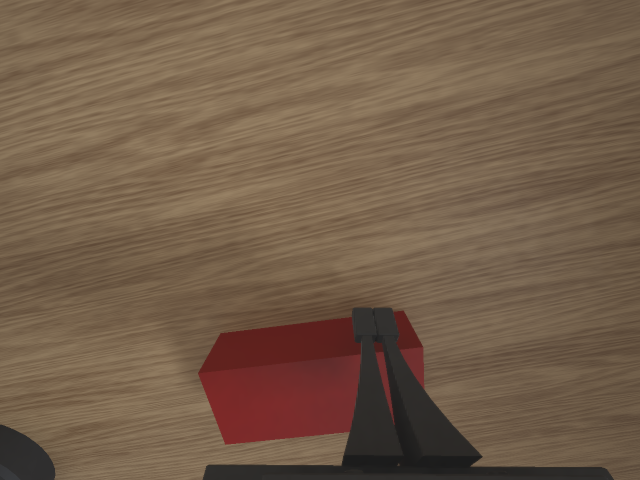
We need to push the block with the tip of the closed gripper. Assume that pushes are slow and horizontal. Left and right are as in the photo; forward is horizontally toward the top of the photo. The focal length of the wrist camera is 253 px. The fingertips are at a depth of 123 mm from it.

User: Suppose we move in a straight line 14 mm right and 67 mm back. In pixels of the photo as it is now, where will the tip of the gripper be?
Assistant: (388, 412)

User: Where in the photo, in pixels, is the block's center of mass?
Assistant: (316, 376)

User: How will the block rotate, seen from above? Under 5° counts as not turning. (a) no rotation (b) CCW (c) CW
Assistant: c

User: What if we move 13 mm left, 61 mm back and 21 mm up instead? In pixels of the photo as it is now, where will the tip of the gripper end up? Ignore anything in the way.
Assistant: (345, 444)

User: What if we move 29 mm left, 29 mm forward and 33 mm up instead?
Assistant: (309, 294)

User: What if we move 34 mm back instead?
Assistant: (367, 366)
